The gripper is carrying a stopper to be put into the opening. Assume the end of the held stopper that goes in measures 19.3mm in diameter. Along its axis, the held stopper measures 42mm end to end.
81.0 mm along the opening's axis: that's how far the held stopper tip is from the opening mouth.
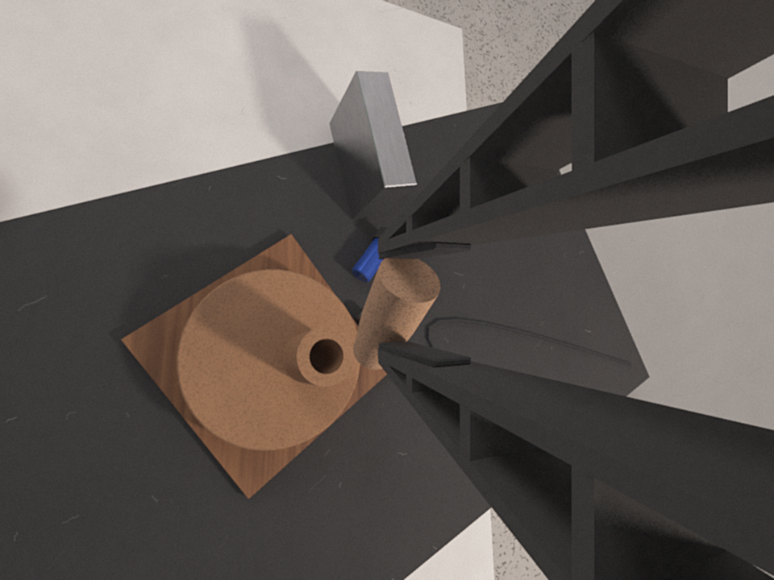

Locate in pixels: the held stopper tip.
[372, 352]

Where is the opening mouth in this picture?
[326, 356]

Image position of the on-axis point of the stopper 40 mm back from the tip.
[408, 281]

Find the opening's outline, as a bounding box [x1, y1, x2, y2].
[309, 338, 343, 374]

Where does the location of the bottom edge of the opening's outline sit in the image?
[326, 374]

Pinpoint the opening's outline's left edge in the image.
[309, 356]

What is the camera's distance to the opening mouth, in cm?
23.6 cm

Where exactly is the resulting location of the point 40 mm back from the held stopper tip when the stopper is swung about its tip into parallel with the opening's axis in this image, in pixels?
[422, 348]

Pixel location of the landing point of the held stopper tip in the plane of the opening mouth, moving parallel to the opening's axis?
[319, 356]

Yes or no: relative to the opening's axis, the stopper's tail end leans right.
No

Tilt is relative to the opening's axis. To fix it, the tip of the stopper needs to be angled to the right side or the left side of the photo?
It needs to be angled to the left side.

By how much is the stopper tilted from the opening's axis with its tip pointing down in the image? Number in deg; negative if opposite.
+32

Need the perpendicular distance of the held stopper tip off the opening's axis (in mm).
4 mm
